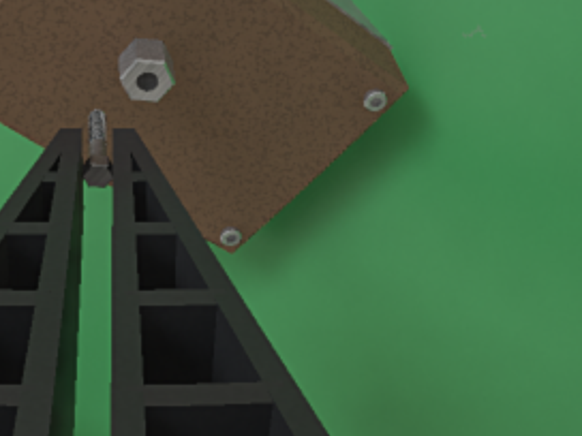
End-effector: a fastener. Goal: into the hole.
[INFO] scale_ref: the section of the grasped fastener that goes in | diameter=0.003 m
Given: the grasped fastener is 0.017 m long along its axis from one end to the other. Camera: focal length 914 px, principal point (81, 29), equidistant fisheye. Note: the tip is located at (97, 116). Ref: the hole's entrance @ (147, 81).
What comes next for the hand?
Move the fastener 9.0 mm right and 1.7 mm towards the camera. Then push it straight in.

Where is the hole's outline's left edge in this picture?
(136, 82)

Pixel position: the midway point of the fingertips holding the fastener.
(97, 169)

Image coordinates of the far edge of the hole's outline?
(147, 91)

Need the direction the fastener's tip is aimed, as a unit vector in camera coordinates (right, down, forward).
[0.01, -0.47, 0.88]

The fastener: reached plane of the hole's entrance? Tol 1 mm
no

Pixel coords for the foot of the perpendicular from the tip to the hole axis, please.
(149, 107)

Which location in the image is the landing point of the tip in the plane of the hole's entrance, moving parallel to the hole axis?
(97, 90)
